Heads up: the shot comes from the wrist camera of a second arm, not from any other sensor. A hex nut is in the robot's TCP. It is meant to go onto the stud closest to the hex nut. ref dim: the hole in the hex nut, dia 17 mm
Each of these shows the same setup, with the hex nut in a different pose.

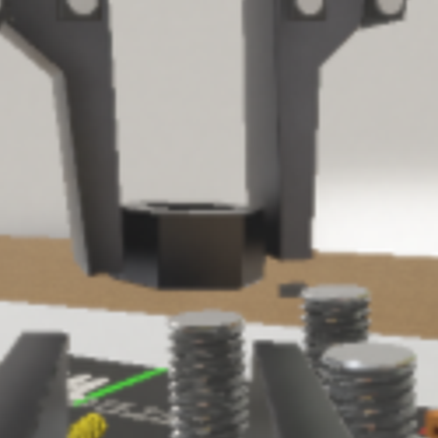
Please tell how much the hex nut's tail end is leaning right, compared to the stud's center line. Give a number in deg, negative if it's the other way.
4
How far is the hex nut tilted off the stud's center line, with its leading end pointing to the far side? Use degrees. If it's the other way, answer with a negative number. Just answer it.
-1
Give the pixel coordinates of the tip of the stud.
(205, 318)
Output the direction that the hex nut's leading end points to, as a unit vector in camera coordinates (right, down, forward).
[-0.04, 0.98, 0.19]

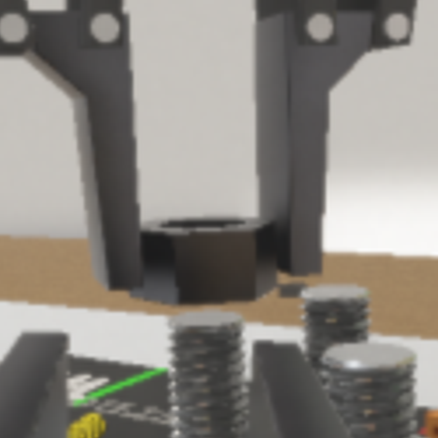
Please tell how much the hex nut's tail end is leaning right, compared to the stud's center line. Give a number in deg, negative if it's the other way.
0
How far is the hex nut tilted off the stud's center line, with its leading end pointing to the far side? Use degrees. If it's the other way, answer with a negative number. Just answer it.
0
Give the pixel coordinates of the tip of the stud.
(205, 318)
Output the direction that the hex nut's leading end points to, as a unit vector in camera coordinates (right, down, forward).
[0.03, 0.98, 0.20]
